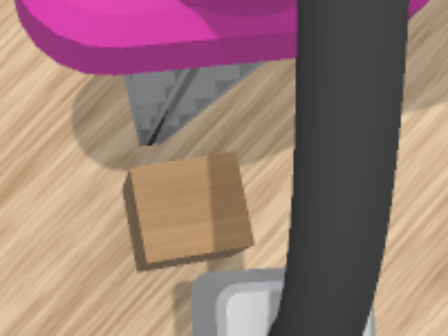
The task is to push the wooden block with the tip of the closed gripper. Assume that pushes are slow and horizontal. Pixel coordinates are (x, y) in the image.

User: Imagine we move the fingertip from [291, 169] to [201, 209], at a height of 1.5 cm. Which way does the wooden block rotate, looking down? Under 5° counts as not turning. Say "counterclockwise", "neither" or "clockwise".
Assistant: neither

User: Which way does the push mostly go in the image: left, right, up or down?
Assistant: left
